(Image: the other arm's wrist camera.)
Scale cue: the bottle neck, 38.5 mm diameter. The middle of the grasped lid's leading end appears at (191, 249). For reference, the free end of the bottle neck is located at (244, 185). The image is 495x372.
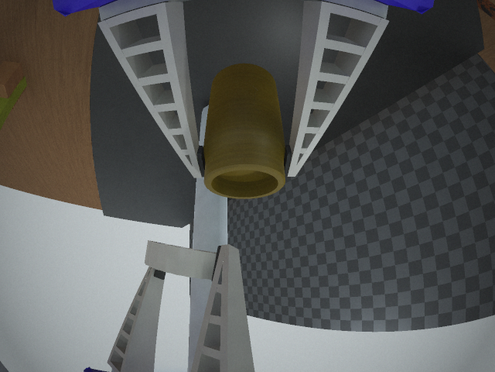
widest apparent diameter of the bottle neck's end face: 78 px
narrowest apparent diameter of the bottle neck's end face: 32 px
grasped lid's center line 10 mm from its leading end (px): (189, 268)
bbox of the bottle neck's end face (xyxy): [205, 167, 283, 198]
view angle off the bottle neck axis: 67°
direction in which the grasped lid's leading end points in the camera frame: [0.12, -0.94, 0.32]
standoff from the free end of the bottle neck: 28.3 mm
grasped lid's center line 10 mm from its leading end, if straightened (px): (191, 268)
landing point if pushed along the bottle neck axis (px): (194, 197)
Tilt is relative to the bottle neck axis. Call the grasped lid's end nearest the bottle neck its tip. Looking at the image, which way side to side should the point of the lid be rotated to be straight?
Left
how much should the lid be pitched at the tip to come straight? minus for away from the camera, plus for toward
-5°
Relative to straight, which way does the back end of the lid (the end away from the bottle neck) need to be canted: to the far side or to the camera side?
Camera side
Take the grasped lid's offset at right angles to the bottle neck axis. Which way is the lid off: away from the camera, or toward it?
away
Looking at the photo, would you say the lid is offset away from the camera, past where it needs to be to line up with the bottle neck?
Yes
